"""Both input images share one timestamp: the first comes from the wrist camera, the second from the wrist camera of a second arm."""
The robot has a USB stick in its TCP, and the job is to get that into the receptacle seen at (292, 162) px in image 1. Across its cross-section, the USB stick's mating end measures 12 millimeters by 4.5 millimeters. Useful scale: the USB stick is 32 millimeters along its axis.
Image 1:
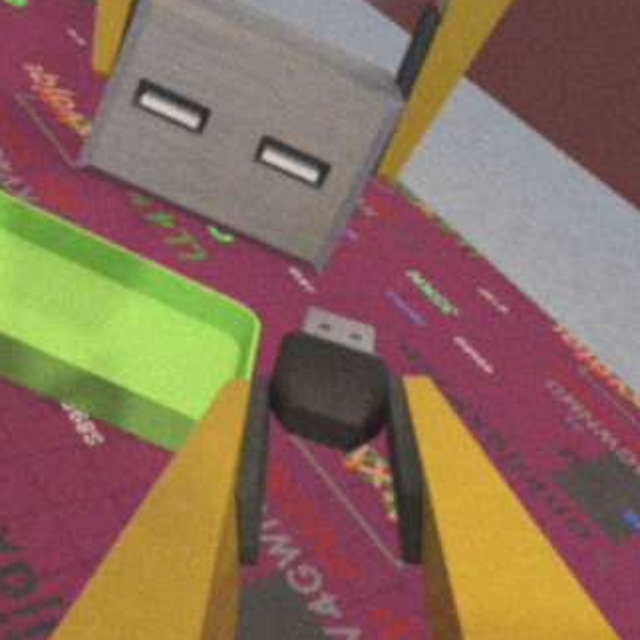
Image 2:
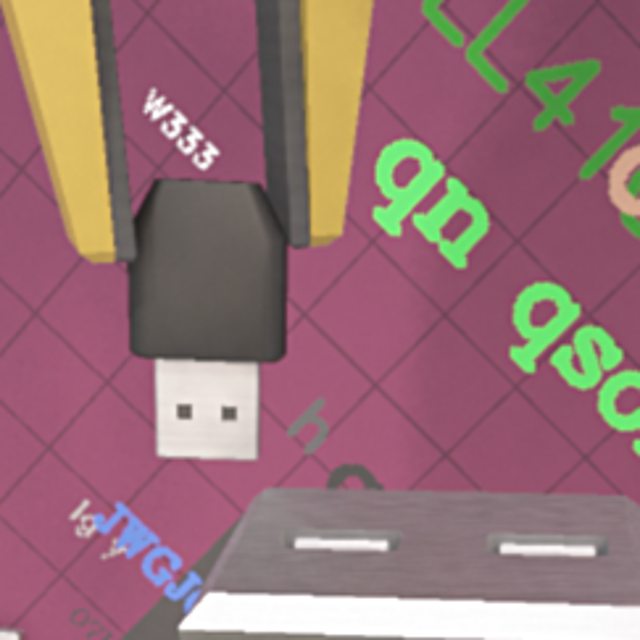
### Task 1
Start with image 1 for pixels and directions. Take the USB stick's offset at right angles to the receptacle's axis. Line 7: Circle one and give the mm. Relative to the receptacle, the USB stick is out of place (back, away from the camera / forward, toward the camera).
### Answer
Back, away from the camera, 28.9 mm
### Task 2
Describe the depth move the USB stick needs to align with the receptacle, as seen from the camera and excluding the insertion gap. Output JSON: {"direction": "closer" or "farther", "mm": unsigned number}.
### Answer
{"direction": "closer", "mm": 28.9}
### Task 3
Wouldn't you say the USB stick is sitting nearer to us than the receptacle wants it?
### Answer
No
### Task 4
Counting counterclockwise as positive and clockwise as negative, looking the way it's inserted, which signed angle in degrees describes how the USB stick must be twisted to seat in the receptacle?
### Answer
-7°
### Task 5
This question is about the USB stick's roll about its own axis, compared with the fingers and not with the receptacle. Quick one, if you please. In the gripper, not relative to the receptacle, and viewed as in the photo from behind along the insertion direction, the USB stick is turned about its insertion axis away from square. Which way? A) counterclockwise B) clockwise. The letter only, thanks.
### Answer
B
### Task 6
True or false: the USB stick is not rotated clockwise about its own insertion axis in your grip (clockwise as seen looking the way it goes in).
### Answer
False
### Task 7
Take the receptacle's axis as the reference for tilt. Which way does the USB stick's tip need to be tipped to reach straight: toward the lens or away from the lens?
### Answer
Away from the lens, by 4°.
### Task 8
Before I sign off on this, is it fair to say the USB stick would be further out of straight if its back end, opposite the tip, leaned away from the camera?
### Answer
Yes
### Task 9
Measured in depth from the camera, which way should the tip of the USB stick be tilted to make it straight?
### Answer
Away from the camera
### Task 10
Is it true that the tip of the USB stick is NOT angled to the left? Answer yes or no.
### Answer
yes
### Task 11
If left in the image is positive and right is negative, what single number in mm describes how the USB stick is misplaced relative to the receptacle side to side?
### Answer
-8.1 mm
